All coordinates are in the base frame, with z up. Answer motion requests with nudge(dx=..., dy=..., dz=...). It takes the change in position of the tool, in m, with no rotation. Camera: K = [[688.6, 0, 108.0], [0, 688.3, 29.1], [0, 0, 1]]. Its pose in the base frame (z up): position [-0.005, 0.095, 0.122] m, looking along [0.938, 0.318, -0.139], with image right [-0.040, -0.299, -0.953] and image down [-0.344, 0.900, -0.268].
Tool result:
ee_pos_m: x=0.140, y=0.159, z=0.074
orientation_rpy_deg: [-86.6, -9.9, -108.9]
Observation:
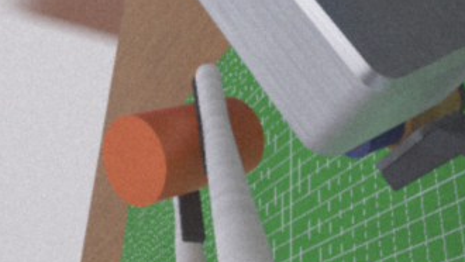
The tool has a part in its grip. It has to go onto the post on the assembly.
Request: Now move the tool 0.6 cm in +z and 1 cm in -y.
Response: nudge(dx=0.000, dy=-0.010, dz=0.006)
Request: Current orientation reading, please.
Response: [-86.6, -9.9, -108.9]
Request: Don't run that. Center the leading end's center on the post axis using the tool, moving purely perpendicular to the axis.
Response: nudge(dx=-0.007, dy=0.006, dz=-0.007)
